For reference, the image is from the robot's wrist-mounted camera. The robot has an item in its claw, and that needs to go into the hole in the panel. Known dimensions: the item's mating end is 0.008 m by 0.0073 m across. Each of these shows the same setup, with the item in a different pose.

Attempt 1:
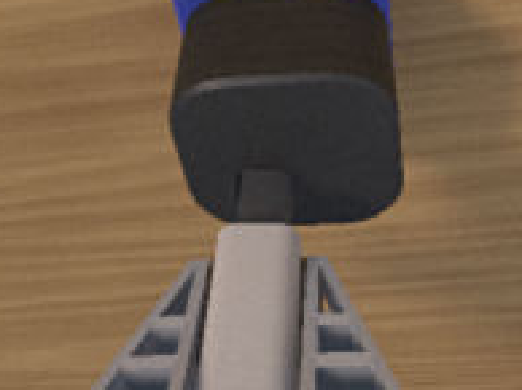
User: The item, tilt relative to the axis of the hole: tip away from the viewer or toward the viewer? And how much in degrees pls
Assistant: 0.2° away
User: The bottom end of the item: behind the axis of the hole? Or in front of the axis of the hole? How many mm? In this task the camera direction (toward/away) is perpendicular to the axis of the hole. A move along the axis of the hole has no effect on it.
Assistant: 3 mm in front
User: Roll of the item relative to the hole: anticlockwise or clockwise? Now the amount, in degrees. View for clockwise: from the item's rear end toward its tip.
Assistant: 0.0°
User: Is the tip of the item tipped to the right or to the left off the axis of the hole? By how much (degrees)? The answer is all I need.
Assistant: 2.2° right
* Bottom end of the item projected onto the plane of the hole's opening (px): [269, 181]

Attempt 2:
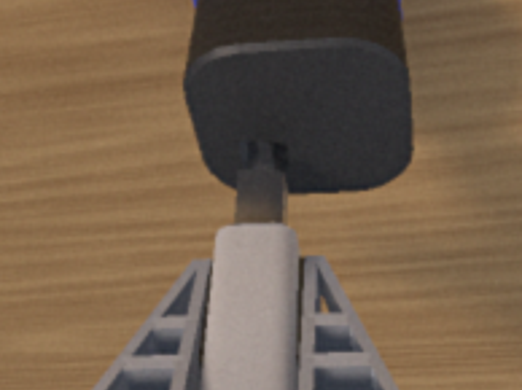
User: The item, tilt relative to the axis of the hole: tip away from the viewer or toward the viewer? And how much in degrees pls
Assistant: 0.0°
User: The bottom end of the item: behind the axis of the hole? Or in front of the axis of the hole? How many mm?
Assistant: 0 mm
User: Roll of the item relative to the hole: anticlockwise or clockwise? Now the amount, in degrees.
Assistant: 0.0°
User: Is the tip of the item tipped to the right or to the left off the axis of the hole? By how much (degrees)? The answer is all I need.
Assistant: 0.0°
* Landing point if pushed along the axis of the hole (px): [265, 157]

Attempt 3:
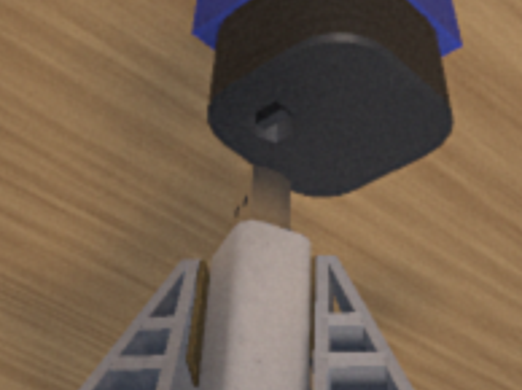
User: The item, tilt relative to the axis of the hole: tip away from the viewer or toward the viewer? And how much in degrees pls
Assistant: 0.1° away
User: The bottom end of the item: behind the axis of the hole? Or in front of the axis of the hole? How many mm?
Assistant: 1 mm behind
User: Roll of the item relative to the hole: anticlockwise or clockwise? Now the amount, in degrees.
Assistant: 23.6° anticlockwise
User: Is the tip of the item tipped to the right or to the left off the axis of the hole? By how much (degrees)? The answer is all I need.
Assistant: 0.2° right
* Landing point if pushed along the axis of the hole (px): [266, 127]

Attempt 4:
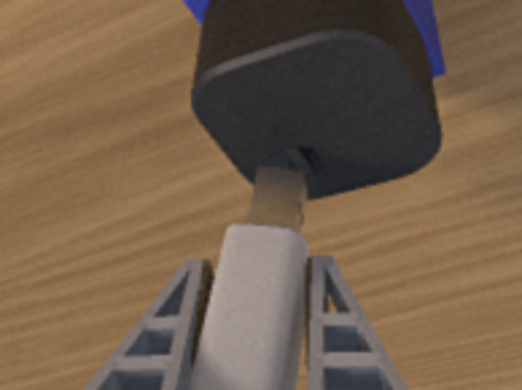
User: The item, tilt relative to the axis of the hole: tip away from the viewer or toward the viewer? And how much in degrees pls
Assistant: 3.3° toward
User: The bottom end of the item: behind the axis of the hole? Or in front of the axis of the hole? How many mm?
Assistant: 3 mm in front
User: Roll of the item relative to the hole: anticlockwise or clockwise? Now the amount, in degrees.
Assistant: 18.6° clockwise
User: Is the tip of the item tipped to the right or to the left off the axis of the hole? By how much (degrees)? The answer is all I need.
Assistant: 8.3° right
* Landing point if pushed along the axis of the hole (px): [284, 151]

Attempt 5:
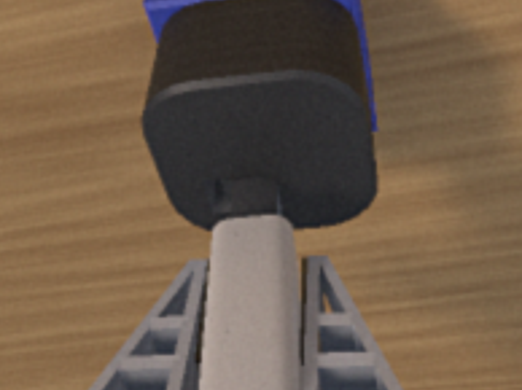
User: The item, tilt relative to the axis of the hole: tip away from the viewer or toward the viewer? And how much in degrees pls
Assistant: 10.5° away
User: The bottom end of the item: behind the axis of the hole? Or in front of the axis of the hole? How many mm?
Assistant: 1 mm in front
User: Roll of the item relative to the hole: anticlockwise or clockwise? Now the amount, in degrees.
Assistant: 2.9° clockwise
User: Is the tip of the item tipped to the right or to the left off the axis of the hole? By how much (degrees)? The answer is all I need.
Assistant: 1.1° left
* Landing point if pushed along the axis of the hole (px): [257, 191]

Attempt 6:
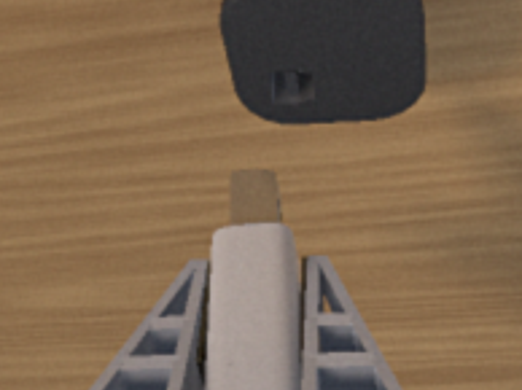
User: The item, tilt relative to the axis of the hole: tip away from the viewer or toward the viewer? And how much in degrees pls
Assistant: 0.6° away
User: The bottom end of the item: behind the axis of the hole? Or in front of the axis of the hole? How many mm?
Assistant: 1 mm in front
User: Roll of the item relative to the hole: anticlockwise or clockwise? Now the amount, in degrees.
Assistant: 0.0°
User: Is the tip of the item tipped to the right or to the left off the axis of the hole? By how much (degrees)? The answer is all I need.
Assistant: 3.1° left
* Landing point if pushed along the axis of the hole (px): [262, 84]

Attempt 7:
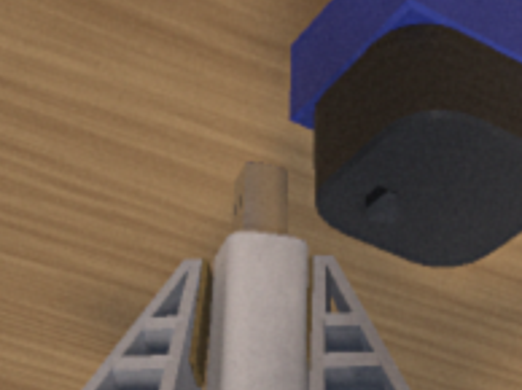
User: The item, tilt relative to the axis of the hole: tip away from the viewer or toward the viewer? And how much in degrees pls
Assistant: 11.7° toward
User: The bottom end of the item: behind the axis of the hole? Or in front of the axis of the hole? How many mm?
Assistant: 12 mm in front
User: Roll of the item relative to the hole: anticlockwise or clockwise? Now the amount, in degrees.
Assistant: 16.0° anticlockwise
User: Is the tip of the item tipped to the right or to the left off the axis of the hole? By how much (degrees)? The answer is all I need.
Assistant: 0.5° left
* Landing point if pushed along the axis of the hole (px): [262, 160]

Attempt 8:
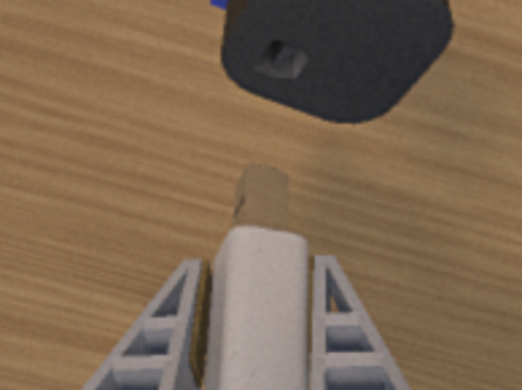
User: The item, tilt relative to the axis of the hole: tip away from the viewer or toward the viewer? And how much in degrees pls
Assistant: 5.7° toward
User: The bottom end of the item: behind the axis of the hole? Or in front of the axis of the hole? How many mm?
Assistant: 4 mm behind
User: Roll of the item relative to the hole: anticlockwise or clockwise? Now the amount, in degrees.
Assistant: 9.6° anticlockwise
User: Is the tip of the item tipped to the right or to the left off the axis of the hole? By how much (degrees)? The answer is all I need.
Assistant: 0.9° left
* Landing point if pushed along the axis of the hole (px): [268, 76]
